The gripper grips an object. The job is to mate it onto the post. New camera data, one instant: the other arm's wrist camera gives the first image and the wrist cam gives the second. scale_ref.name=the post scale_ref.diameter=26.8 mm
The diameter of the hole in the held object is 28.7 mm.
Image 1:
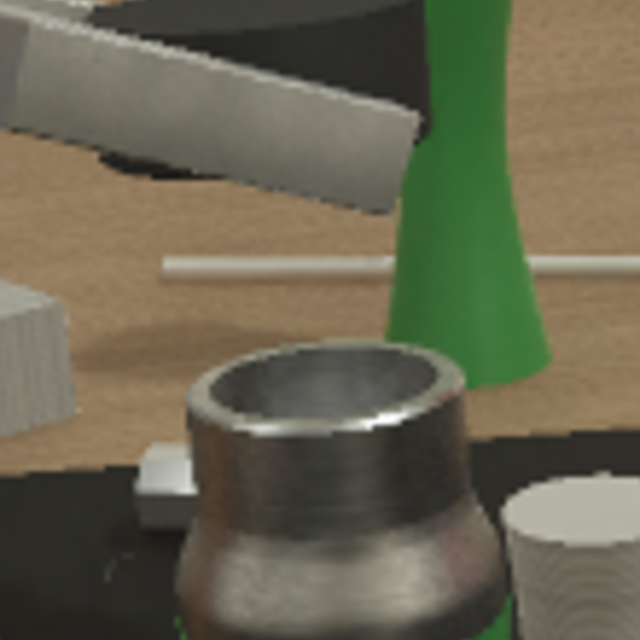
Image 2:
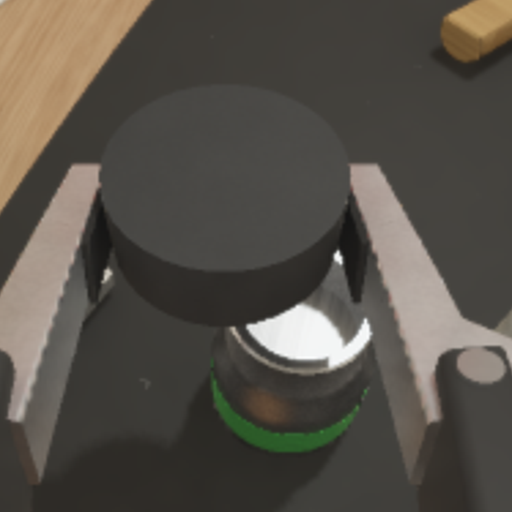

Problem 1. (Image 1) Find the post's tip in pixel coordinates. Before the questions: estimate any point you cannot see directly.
[323, 381]
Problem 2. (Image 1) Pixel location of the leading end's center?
[265, 142]
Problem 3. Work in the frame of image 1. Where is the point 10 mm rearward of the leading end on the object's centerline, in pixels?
[256, 40]
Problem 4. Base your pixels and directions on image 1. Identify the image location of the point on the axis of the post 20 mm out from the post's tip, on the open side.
[306, 176]
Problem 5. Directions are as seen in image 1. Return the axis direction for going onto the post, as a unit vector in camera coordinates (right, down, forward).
[0.09, 0.94, 0.32]
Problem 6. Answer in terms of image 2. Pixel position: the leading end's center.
[224, 229]
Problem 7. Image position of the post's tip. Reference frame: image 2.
[303, 302]
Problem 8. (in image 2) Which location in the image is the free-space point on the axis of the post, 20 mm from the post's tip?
[316, 233]
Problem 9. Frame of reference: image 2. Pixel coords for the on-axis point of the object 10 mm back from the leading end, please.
[224, 184]
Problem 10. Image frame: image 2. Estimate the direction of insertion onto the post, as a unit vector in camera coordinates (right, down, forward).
[0.00, 0.66, 0.75]
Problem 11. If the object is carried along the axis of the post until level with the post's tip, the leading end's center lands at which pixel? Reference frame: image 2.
[224, 301]
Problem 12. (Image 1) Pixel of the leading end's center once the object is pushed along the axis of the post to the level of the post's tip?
[283, 344]
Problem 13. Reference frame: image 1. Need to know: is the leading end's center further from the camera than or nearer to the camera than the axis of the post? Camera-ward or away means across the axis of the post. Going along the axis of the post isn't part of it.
Further
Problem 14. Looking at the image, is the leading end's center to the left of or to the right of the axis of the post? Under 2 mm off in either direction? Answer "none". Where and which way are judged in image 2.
Left
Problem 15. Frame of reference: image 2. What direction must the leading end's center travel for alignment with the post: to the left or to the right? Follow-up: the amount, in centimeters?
Right, 1.3 cm
